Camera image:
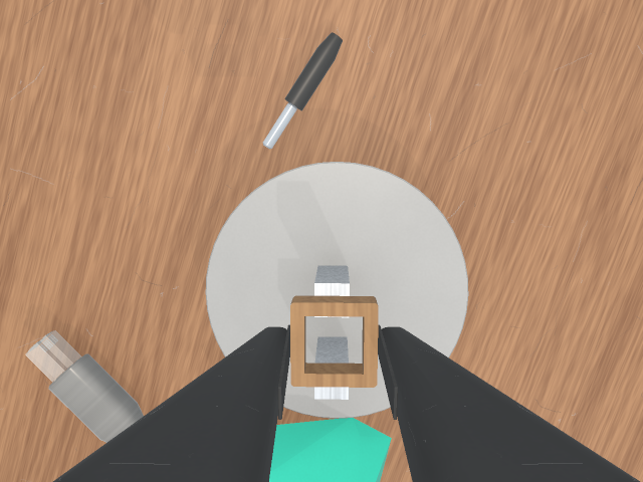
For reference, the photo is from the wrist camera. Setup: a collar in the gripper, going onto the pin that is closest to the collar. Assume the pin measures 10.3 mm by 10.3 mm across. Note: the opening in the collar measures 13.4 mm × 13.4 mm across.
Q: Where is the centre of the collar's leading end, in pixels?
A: (334, 336)
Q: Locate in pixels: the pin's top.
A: (331, 300)
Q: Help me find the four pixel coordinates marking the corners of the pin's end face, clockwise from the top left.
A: (314, 283), (349, 283), (349, 317), (314, 317)
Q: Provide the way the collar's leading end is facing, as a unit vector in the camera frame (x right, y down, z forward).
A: [0.03, -0.13, 0.99]
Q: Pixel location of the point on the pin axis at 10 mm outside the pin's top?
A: (331, 309)
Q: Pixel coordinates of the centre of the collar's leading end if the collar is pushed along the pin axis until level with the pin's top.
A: (334, 303)
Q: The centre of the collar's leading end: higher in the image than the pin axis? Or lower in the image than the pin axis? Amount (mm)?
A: 1.0 mm lower
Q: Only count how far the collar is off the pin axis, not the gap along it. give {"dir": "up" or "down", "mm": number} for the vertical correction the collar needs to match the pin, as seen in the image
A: {"dir": "up", "mm": 1.0}
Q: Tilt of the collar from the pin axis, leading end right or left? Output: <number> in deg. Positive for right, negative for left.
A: 0
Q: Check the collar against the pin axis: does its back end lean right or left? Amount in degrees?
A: 0 degrees
